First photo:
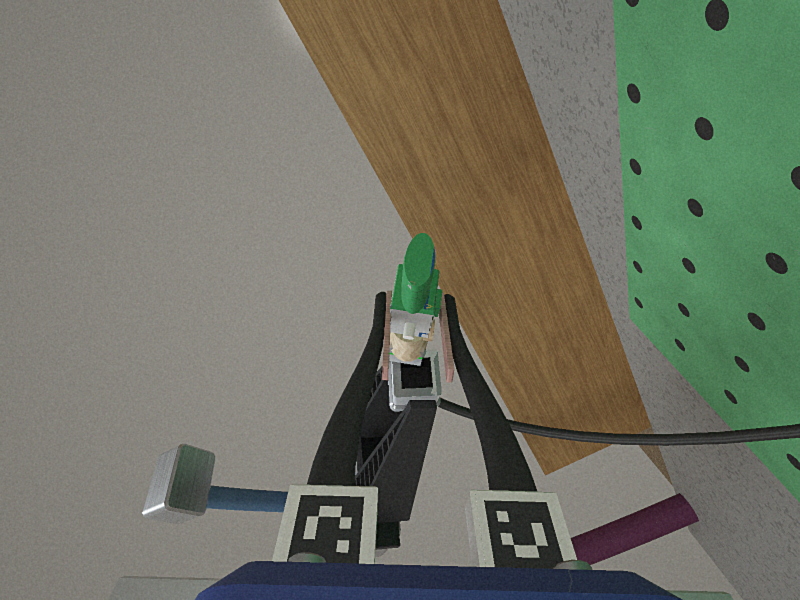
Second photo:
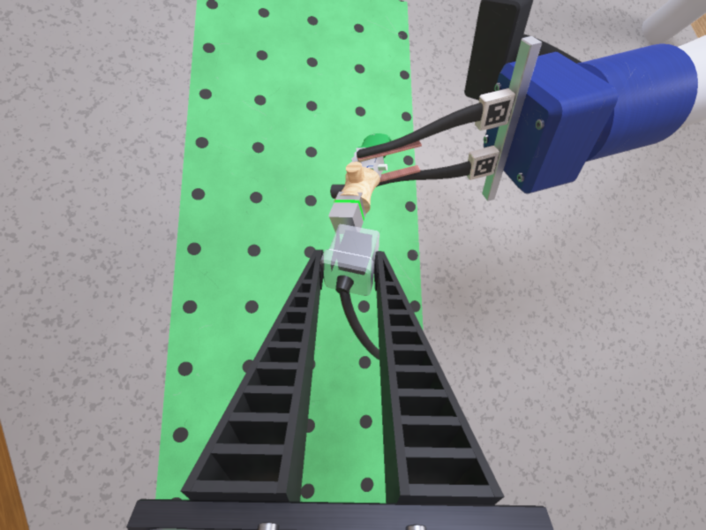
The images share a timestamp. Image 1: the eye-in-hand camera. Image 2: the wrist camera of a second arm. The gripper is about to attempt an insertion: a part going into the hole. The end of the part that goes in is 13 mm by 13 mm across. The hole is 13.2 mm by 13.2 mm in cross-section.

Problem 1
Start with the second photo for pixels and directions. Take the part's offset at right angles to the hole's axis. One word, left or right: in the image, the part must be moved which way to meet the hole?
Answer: right

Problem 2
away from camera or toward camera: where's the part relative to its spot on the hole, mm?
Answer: toward camera, 1.1 mm

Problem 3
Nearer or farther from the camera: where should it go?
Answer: farther
